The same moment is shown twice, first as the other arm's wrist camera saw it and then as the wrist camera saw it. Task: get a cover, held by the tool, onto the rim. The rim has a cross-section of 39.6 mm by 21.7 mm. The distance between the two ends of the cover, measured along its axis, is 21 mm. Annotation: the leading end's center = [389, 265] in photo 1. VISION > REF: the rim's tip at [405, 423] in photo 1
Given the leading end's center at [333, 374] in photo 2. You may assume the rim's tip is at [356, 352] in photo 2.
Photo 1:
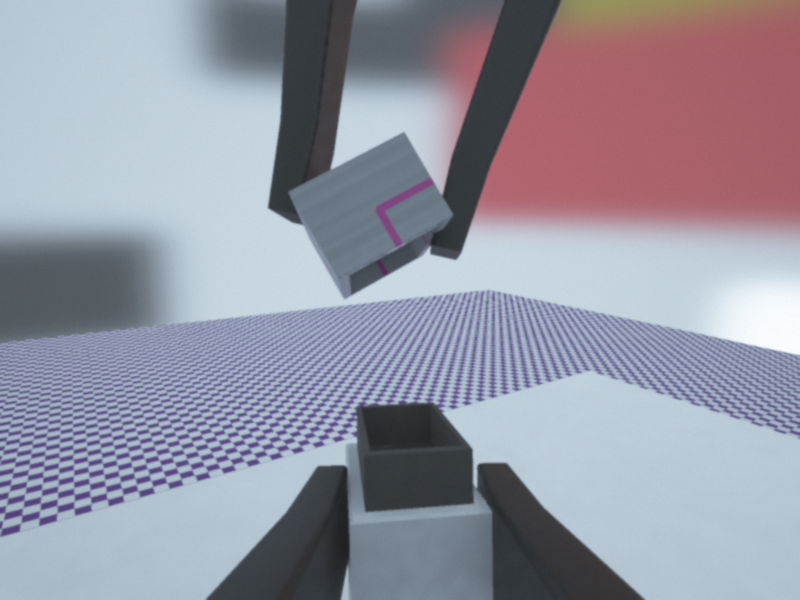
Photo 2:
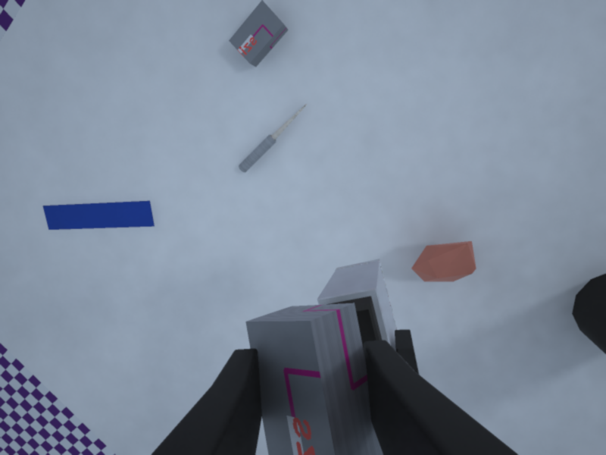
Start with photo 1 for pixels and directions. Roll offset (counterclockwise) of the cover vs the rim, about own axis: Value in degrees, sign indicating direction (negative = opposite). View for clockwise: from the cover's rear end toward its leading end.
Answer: 0
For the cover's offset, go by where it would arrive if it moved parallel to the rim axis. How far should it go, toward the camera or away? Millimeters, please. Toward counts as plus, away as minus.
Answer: +9.6 mm
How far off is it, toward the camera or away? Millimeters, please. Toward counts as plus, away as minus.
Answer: -9.6 mm
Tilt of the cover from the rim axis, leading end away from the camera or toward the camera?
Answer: toward
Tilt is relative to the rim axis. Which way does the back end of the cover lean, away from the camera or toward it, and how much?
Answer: Away from the camera, 4 degrees.
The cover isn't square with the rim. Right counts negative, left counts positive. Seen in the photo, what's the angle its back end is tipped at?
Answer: 29°
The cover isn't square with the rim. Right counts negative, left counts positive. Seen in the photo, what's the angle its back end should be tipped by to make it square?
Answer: -29°
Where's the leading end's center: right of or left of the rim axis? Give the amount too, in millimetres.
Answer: left, 3.2 mm
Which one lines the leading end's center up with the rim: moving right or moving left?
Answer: right
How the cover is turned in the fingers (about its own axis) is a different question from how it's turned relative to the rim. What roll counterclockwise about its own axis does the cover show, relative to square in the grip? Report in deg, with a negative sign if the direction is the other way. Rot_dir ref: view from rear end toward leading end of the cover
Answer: 10
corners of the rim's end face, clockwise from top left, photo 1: [356, 405], [433, 402], [473, 448], [364, 455]
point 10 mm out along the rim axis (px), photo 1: [404, 381]
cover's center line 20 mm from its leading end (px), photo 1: [350, 197]
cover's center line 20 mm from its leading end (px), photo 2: [291, 400]
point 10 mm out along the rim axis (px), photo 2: [354, 362]
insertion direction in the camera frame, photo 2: [0.22, -0.10, 0.97]
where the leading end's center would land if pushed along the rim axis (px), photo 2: [346, 330]
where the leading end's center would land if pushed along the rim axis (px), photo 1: [392, 413]
